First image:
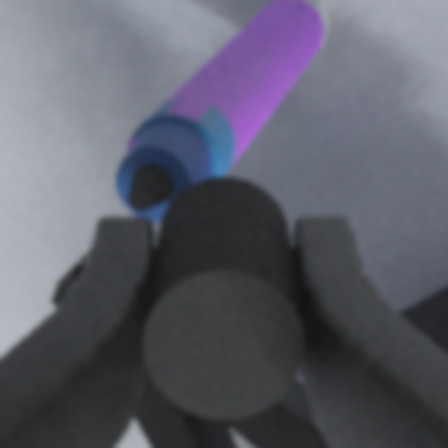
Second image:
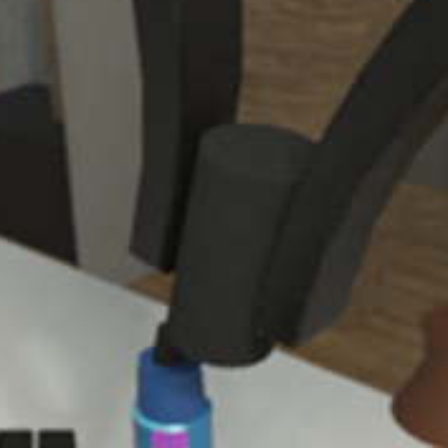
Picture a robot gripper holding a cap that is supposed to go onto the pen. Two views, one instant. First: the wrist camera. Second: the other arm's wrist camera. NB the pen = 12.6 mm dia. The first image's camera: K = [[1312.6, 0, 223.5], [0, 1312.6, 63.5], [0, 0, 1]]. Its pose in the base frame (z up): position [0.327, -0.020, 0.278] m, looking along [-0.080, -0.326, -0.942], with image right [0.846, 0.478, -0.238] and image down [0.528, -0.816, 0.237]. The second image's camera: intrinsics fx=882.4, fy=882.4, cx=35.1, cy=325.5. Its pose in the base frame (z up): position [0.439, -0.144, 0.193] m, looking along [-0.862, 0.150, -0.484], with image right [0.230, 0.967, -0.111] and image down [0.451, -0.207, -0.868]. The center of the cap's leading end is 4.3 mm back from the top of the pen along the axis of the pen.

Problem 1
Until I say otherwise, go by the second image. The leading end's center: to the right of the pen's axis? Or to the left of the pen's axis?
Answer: Right
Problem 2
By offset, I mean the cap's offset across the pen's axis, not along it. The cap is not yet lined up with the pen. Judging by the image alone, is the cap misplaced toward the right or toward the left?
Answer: Toward the right
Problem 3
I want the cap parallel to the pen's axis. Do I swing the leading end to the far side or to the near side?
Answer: Near side
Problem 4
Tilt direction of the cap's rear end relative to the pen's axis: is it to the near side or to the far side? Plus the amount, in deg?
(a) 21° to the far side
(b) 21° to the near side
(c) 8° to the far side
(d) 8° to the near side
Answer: d
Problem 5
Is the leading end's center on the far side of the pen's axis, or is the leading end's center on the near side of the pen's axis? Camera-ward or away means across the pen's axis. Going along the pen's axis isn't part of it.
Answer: Near side
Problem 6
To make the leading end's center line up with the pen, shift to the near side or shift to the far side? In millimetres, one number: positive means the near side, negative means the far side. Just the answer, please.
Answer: -10.3
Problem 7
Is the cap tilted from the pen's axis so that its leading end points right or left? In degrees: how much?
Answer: 11° left
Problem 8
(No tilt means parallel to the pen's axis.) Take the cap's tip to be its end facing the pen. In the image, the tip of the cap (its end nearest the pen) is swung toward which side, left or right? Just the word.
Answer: left
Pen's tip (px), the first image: (139, 199)
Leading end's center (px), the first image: (224, 238)
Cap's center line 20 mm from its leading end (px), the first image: (224, 299)
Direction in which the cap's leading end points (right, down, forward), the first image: [0.00, -0.23, 0.97]
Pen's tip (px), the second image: (168, 326)
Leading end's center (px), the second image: (219, 333)
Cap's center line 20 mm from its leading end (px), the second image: (245, 227)
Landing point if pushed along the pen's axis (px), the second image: (219, 356)
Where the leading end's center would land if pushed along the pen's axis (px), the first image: (231, 226)
